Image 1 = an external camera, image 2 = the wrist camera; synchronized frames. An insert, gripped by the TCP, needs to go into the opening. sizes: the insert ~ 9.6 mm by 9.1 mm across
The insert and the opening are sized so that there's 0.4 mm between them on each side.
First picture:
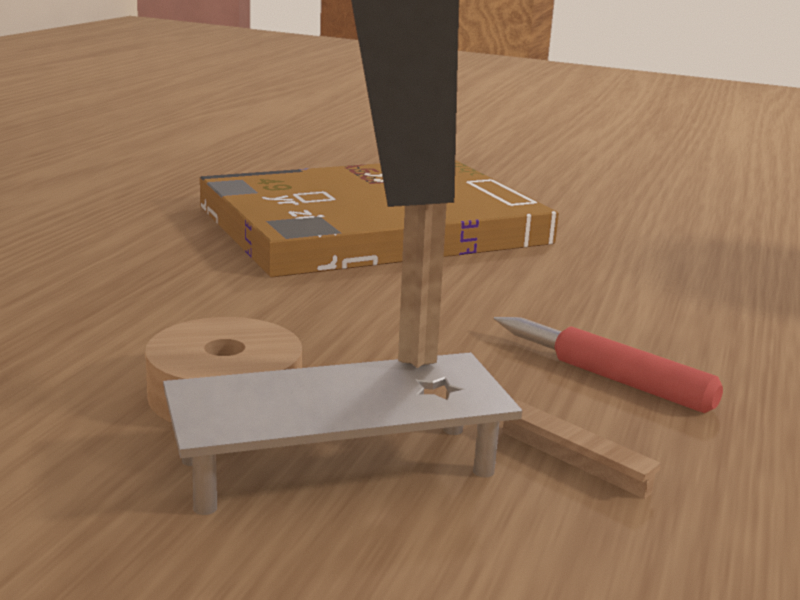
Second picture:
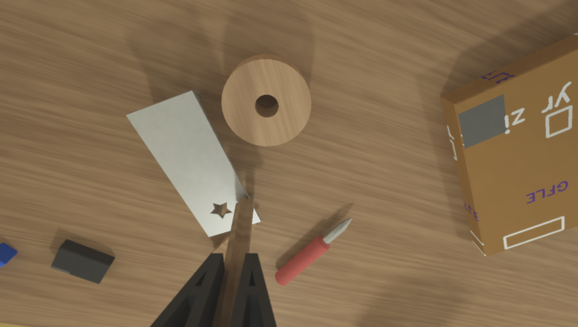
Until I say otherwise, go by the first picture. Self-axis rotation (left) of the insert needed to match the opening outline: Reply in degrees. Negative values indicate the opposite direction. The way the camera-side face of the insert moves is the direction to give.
-19
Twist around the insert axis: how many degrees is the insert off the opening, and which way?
19°, clockwise
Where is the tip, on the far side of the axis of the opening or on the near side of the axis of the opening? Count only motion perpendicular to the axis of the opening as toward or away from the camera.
far side
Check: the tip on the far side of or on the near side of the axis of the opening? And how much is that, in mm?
13.2 mm to the far side
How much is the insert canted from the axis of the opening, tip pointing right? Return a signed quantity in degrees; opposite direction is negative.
+1
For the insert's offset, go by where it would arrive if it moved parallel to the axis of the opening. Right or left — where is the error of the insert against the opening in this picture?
Left
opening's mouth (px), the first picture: [438, 387]
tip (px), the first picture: [417, 361]
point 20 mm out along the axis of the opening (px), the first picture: [444, 309]
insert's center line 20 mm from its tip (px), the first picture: [421, 285]
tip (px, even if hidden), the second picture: [245, 202]
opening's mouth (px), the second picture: [220, 210]
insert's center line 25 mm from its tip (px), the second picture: [240, 237]
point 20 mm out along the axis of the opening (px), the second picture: [213, 238]
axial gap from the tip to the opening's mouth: 0.2 mm
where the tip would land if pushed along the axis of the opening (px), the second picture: [245, 202]
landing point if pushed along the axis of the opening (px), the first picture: [417, 362]
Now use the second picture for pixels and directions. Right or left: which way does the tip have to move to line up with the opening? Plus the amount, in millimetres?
11.8 mm left
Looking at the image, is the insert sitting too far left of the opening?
No
